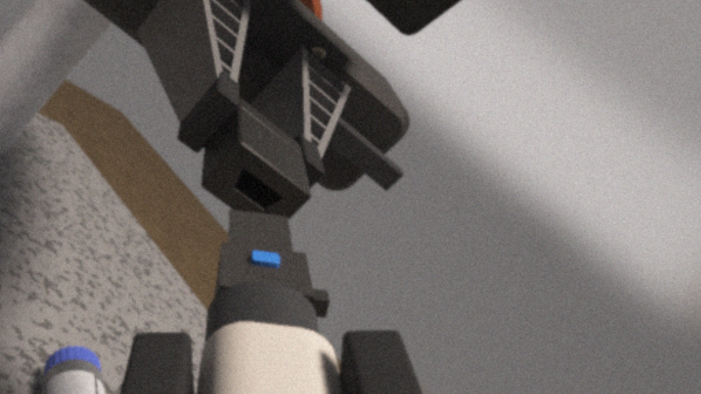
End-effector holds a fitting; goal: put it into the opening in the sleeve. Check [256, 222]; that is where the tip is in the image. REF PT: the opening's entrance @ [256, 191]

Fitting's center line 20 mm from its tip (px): [259, 284]
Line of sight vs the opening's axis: 28°
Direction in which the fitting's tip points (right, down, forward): [0.01, -0.44, 0.90]
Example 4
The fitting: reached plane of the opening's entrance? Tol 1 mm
No
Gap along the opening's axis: 15.1 mm
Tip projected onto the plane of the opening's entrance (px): [254, 182]
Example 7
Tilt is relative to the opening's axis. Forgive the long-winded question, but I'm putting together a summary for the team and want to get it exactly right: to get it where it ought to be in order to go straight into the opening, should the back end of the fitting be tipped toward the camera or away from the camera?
Away
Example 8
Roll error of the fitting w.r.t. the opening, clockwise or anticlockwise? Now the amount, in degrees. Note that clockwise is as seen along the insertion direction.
32° anticlockwise
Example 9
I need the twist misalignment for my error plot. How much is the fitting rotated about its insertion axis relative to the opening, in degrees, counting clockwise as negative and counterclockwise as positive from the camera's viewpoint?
32°
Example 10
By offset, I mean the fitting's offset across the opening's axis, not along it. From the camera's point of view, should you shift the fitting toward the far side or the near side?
The far side
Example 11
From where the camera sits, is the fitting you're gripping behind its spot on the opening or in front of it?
In front
